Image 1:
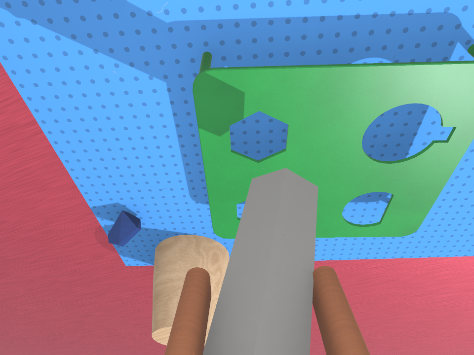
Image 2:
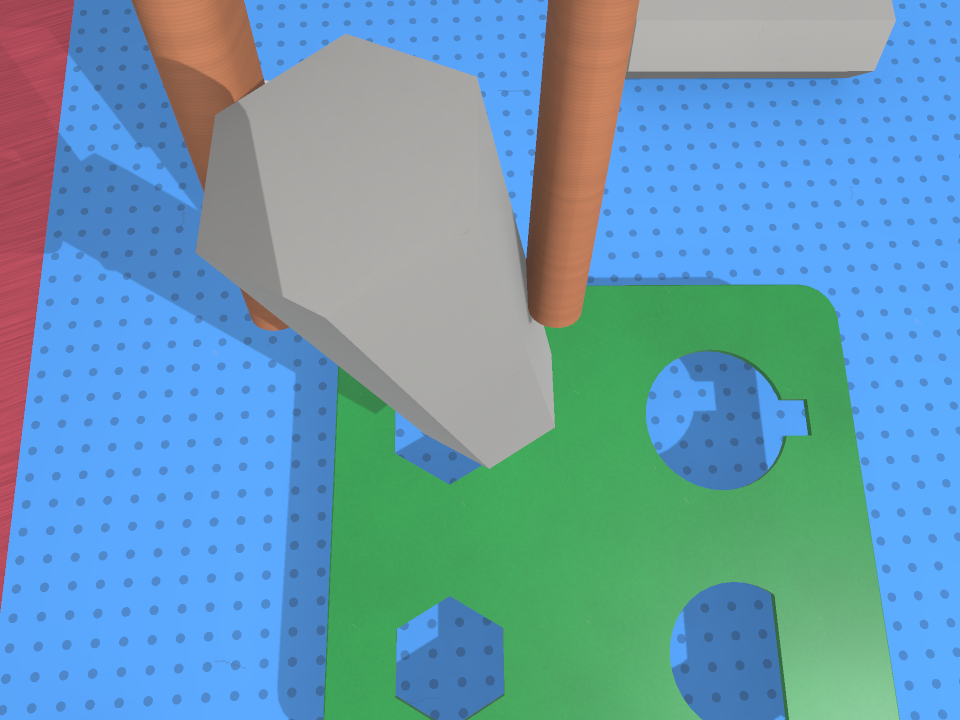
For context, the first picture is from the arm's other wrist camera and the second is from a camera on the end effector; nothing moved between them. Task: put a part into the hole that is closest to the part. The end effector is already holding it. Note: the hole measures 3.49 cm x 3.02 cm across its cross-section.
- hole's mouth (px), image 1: (258, 138)
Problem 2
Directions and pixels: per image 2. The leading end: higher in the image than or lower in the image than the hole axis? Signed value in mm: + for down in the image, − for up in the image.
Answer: 0.7
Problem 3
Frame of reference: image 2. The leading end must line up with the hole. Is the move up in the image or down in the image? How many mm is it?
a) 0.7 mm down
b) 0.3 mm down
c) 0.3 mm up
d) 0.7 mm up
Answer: d
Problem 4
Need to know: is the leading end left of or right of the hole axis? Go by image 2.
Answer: right
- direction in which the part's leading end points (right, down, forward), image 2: [0.19, 0.31, 0.93]
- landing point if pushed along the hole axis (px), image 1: (276, 139)
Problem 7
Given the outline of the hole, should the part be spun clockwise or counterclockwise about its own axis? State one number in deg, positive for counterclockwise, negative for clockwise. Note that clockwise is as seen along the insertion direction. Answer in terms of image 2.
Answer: 0
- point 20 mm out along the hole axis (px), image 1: (260, 164)
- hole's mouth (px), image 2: (449, 420)
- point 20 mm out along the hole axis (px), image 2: (447, 407)
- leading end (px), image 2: (488, 394)
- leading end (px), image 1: (283, 196)
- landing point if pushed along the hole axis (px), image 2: (483, 423)
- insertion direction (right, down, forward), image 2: [-0.02, 0.25, 0.97]
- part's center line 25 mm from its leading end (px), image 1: (276, 240)
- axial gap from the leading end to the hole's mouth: 39.9 mm
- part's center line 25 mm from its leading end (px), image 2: (464, 357)
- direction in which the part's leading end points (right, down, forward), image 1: [0.22, -0.65, 0.73]
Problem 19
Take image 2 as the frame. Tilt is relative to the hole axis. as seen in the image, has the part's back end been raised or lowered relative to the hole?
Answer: it's been raised.
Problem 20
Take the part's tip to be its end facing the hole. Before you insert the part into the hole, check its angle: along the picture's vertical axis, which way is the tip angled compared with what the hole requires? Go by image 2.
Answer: Down
